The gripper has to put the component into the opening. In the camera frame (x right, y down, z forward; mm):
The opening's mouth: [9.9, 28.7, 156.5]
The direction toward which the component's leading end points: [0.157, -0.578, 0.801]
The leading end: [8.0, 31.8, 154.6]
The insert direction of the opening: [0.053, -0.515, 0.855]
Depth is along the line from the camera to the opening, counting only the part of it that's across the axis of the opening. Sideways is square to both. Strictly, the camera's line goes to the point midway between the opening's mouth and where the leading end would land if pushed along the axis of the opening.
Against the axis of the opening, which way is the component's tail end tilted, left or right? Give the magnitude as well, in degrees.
left, 6°

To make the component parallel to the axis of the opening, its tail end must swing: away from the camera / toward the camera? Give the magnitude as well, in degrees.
toward, 5°

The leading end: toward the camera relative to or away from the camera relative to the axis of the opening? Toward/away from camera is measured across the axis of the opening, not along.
away

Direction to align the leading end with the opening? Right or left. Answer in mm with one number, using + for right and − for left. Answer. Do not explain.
2
